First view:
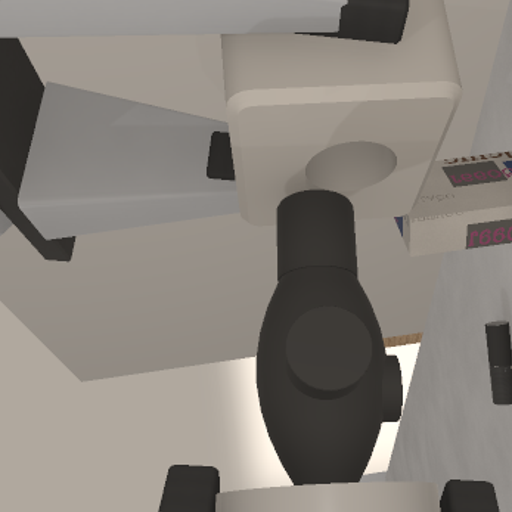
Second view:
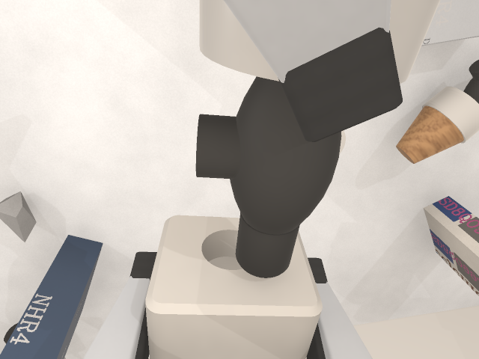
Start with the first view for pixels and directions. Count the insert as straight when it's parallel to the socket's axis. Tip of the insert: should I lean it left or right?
Left.
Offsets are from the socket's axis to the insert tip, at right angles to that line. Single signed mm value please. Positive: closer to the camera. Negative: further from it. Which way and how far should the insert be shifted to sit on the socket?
5.8
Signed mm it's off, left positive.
6.2 mm
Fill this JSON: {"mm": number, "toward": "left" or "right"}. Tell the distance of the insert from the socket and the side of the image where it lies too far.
{"mm": 6.2, "toward": "left"}
